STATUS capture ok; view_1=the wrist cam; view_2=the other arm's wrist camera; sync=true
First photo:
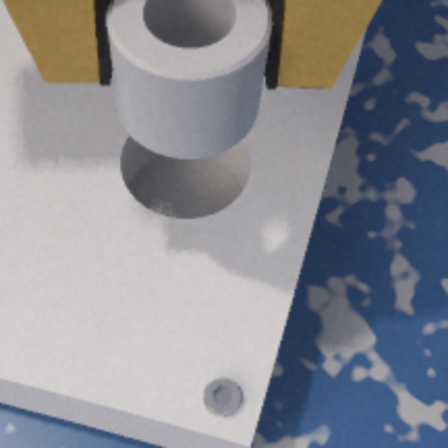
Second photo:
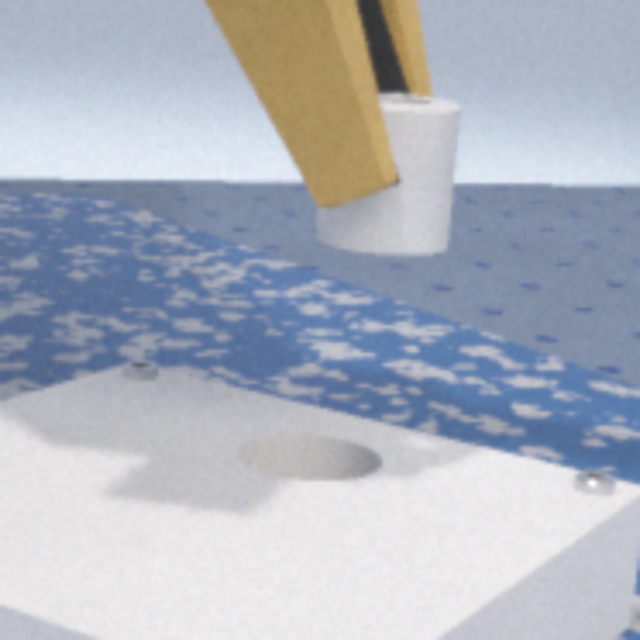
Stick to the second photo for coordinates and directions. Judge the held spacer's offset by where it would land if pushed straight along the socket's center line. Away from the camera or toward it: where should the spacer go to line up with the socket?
Away from it

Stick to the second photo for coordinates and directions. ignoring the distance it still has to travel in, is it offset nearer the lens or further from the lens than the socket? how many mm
nearer the lens, 2 mm

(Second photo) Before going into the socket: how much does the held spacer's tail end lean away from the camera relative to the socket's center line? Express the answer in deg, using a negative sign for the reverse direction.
0

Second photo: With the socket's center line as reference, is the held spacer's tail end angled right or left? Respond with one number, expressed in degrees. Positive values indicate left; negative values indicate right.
0
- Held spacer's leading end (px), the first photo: (188, 99)
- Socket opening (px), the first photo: (185, 162)
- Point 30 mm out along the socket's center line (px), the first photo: (187, 47)
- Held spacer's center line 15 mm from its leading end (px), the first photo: (189, 25)
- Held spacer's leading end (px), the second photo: (381, 241)
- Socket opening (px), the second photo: (309, 456)
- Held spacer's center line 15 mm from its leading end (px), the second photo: (392, 117)
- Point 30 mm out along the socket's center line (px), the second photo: (326, 227)
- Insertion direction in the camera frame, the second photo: [-0.07, 0.94, 0.33]
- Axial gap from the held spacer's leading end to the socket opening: 29 mm
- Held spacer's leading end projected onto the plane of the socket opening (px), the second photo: (362, 464)
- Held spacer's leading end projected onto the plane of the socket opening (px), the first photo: (186, 204)

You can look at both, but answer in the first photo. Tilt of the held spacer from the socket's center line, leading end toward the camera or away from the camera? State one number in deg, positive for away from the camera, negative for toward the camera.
0
